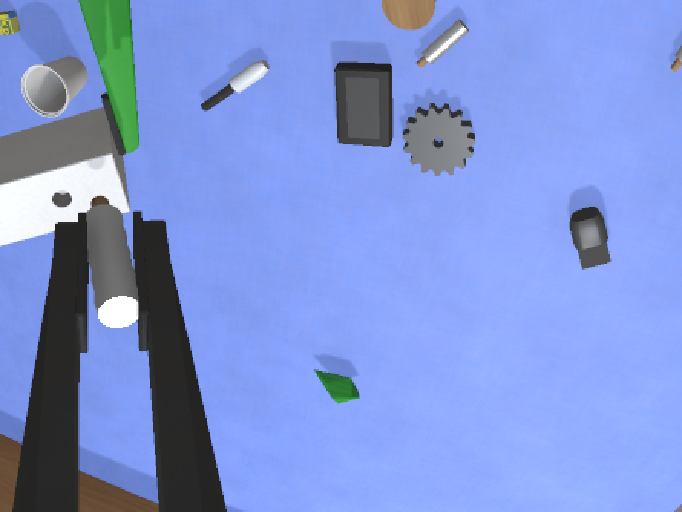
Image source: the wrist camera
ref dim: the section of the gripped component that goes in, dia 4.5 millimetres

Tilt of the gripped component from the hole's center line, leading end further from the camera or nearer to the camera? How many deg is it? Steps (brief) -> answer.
If it were straight, the gripped component would be seen about 30° from end-on
It's seen about 36° from end-on
Its rear end leans 36 - 30 = 6° further from the camera, so its leading end points nearer to the camera
Final answer: nearer, 6°
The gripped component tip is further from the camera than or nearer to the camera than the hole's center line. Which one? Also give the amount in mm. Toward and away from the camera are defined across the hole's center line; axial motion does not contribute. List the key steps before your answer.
Leading end at (99, 202), hole at (62, 199)
Gap along the axis ≈ 6.8 mm
Pushed straight in, it lands at (98, 189)
Its miss has a component of 9.9 px nearer to the camera
Scale that way ≈ 3.44 px/mm
Offset = 9.9 / 3.44 = 2.9 mm
Final answer: nearer, 2.9 mm
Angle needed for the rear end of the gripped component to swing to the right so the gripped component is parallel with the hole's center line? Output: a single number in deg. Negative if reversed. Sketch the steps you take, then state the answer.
Leading end at (99, 202)
30 mm back along its center line: (115, 287)
If it were straight, that would be at (104, 277)
The difference has a component of 11.4 px to the right
At about 4.86 px/mm, that's 11.4 / 4.86 = 2.3 mm
Its rear end leans asin(2.3 / 30) = 4° that way, so its leading end points to the left
Final answer: -4
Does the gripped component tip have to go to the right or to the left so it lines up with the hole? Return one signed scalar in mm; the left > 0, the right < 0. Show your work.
Leading end at (99, 202), hole at (62, 199)
Gap along the axis ≈ 6.8 mm
Pushed straight in, it lands at (98, 189)
Its miss has a component of 37.0 px to the right
Scale that way ≈ 3.95 px/mm
Offset = 37.0 / 3.95 = 9.4 mm
Final answer: 9.4
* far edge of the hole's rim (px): (62, 207)
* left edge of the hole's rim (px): (52, 199)
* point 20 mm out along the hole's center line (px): (60, 243)
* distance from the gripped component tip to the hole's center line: 9.8 mm
